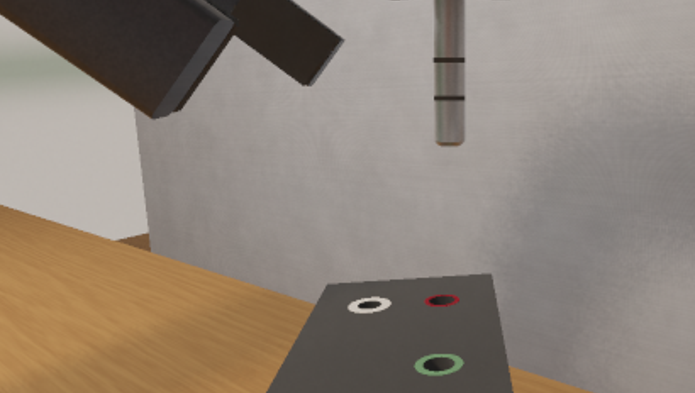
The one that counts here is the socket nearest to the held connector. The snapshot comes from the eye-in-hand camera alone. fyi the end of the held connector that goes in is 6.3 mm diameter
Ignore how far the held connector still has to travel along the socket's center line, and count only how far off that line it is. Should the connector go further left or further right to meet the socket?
left
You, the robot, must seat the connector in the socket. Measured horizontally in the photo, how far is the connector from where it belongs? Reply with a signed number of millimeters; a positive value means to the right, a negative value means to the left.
+5 mm
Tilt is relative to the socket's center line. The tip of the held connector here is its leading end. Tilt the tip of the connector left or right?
Right
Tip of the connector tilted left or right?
Left
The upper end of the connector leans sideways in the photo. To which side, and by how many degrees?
Right, 4°
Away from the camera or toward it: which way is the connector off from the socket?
away
